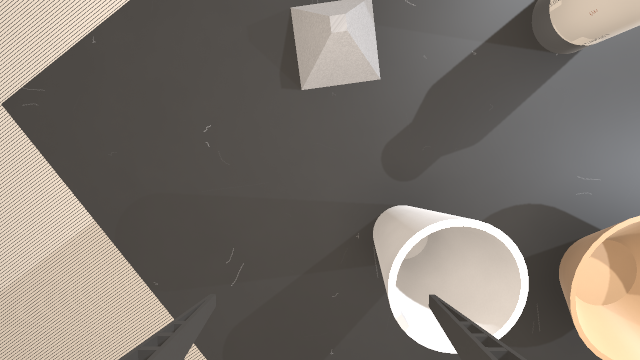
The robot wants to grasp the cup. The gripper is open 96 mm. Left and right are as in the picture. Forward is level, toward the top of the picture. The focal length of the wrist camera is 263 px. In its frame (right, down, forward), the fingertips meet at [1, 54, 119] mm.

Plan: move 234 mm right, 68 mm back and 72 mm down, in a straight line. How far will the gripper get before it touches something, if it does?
About 36 mm

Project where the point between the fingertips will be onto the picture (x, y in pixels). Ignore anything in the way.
[639, 336]

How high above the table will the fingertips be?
15 mm

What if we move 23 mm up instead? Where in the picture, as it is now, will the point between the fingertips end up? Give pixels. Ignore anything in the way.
[322, 334]

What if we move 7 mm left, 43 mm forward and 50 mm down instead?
[310, 191]
